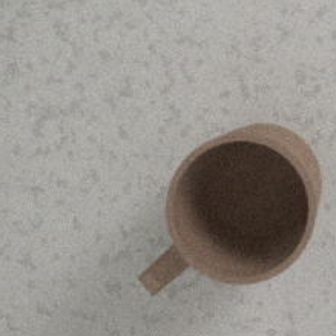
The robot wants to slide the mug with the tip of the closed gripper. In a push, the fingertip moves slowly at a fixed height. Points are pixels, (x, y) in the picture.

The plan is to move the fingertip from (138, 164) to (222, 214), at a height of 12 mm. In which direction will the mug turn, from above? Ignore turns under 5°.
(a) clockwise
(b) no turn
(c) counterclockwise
c
